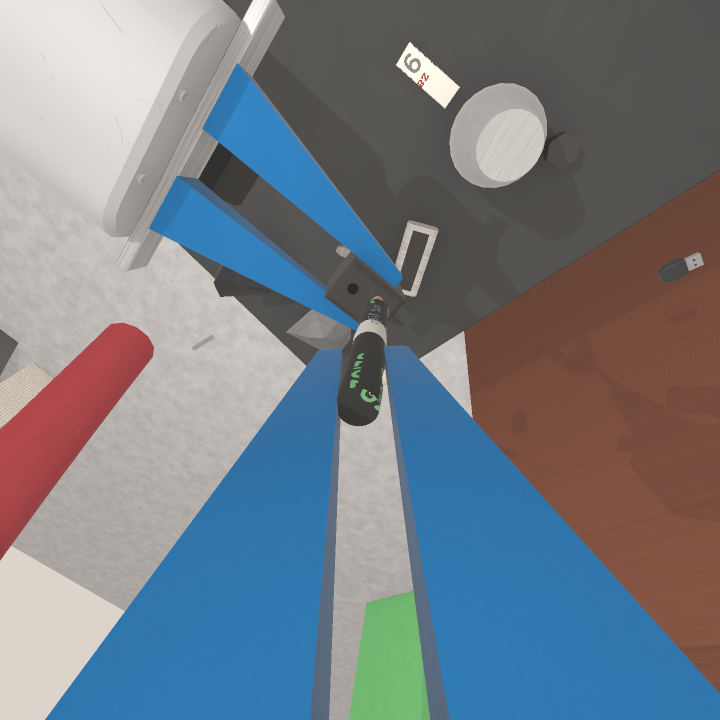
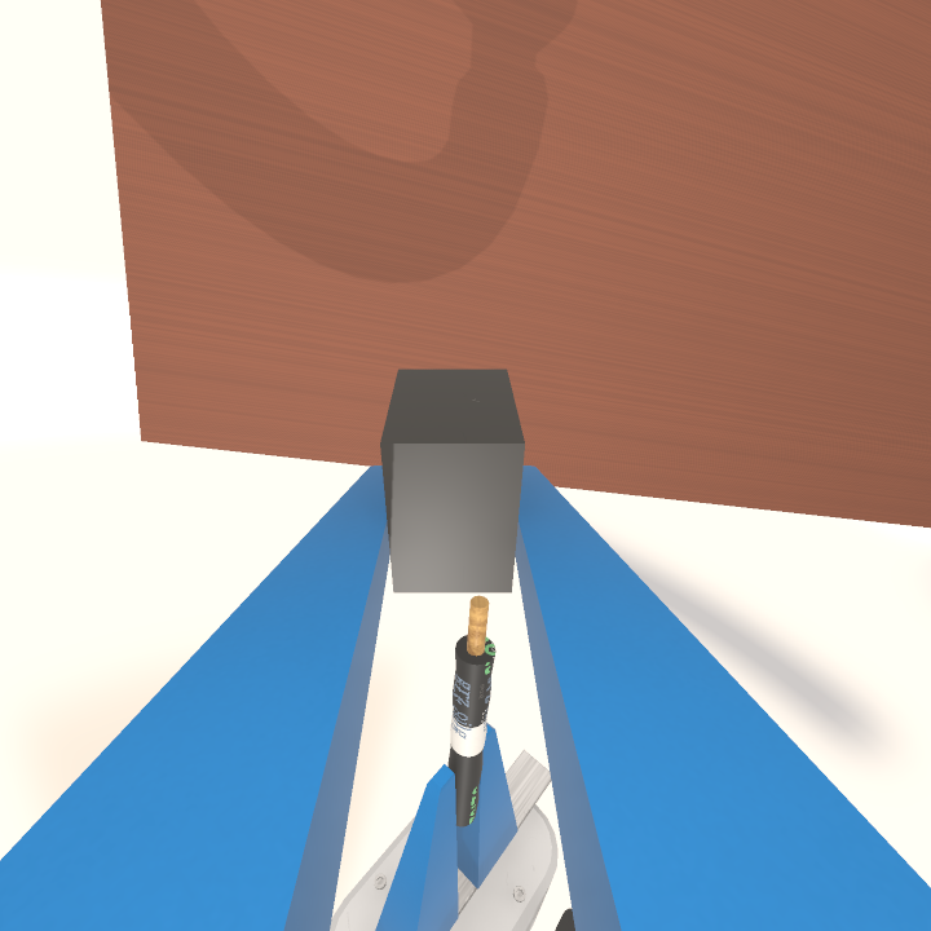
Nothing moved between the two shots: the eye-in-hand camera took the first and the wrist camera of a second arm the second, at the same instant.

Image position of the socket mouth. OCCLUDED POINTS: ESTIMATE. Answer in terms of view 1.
[353, 289]
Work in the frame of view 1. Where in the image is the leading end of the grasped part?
[377, 301]
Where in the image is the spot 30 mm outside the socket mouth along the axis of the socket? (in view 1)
[352, 310]
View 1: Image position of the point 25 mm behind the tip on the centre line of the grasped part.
[373, 320]
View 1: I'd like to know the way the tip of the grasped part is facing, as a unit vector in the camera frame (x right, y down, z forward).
[0.11, -0.41, 0.90]
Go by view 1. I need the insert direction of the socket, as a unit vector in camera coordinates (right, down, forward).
[0.01, -0.44, 0.90]
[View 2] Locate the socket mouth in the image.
[455, 573]
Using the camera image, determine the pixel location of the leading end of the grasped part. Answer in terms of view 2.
[479, 601]
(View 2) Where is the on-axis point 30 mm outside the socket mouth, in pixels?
[454, 669]
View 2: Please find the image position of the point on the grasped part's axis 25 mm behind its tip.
[472, 678]
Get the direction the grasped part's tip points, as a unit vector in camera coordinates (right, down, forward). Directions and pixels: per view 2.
[0.04, -0.89, -0.46]
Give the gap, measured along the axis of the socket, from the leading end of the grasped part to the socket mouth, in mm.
16.5
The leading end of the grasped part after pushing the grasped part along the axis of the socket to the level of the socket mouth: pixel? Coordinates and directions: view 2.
[482, 546]
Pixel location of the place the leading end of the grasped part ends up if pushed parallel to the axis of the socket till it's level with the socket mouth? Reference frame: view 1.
[375, 290]
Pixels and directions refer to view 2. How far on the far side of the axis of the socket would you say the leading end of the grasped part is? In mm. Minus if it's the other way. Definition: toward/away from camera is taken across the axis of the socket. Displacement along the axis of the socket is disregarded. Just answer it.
8.1
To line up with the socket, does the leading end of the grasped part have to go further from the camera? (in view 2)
no
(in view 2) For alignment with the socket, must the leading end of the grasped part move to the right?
no
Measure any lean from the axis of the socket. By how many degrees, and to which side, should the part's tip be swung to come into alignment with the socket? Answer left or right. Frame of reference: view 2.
2 degrees, left
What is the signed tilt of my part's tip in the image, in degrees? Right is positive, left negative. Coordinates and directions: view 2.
2°
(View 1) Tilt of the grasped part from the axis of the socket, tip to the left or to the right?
right
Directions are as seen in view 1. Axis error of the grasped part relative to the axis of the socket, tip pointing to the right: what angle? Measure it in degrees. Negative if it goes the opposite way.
6
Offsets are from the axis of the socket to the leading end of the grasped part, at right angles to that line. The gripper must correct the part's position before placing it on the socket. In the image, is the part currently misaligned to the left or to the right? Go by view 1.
To the right
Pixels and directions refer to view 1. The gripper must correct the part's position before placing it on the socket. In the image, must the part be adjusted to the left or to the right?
To the left
